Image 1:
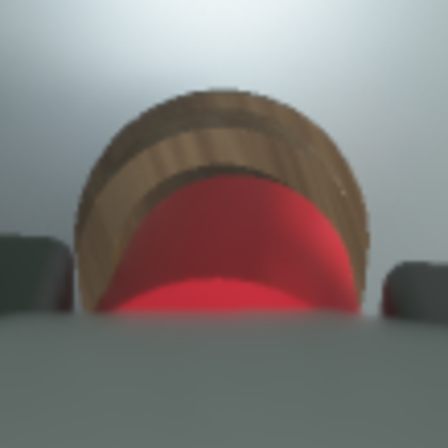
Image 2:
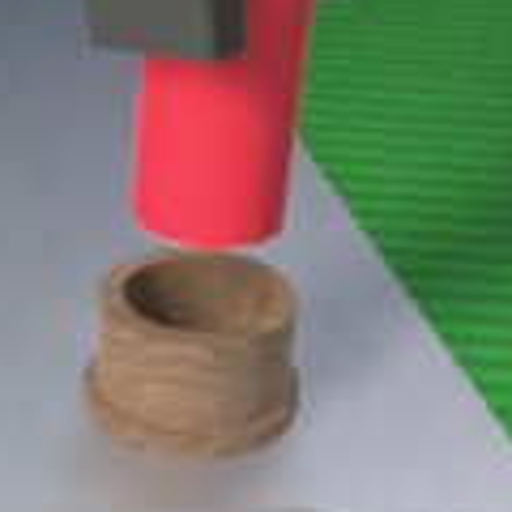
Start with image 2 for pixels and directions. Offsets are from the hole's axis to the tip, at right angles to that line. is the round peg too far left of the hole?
no
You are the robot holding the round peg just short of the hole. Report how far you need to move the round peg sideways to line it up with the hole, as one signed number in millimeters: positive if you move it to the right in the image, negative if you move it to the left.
-0.7 mm
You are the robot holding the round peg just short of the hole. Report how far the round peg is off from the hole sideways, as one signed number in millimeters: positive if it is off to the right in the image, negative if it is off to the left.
+0.7 mm
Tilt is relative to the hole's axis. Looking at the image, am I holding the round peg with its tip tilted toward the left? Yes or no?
Yes
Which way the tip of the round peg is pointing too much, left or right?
It points too much to the left.
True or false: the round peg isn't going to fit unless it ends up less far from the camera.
False
